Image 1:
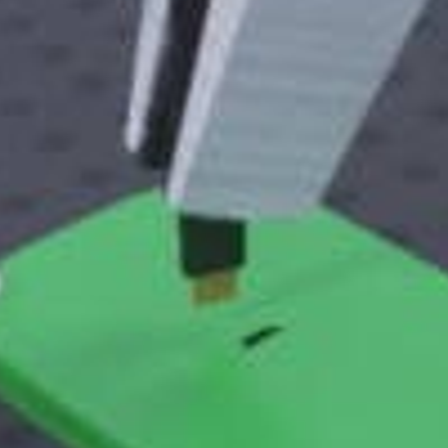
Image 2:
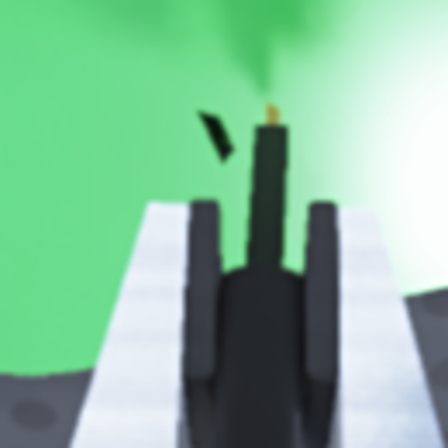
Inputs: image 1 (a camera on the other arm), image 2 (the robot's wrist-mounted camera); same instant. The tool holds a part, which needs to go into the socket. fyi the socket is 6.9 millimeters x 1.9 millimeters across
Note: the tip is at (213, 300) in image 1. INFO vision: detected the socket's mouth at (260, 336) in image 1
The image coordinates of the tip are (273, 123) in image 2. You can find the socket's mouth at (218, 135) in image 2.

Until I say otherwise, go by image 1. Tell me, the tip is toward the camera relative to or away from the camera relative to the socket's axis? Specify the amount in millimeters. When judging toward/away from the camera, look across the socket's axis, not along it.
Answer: away, 3.3 mm
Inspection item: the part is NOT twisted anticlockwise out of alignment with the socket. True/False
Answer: True
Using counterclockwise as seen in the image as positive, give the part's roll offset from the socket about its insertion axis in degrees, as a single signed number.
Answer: -20
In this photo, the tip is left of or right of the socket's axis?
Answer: left
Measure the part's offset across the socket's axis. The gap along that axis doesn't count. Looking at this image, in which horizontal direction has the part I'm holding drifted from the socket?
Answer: To the left.
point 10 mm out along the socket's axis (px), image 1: (258, 264)
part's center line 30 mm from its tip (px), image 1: (209, 73)
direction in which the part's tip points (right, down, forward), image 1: [0.07, 0.73, 0.68]
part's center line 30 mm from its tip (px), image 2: (258, 383)
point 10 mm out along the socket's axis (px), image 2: (214, 208)
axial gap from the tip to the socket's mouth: 3.2 mm
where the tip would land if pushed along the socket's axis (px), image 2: (273, 101)
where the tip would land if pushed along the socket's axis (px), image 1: (214, 323)
